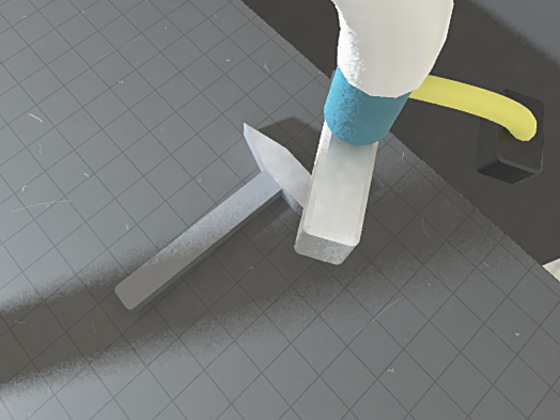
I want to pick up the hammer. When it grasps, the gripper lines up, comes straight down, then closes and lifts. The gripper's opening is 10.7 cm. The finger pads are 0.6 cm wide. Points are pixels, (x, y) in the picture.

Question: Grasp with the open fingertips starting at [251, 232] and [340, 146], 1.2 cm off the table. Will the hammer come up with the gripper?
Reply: Yes.
